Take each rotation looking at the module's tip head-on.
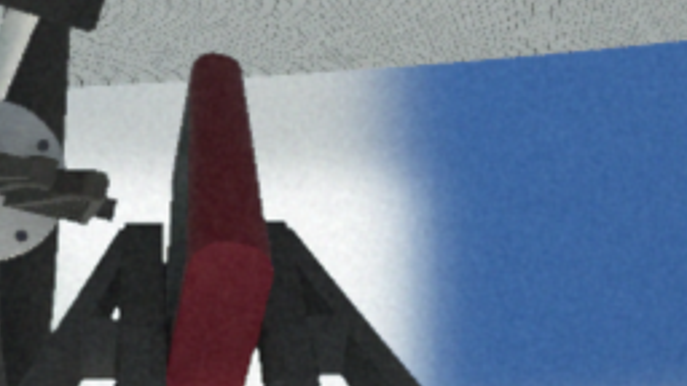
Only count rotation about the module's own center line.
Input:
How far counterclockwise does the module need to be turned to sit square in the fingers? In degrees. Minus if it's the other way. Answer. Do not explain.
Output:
-9

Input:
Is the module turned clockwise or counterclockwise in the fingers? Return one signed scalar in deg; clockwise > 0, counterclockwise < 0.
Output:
-9
